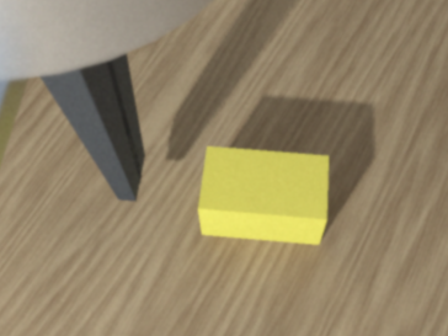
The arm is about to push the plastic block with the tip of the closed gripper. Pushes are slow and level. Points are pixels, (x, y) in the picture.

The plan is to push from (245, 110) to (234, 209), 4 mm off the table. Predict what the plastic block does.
It slides, and turns counterclockwise by about 50° (seen from above).

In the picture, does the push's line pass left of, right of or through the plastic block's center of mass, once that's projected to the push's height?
Left of it

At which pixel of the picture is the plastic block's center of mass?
(263, 196)
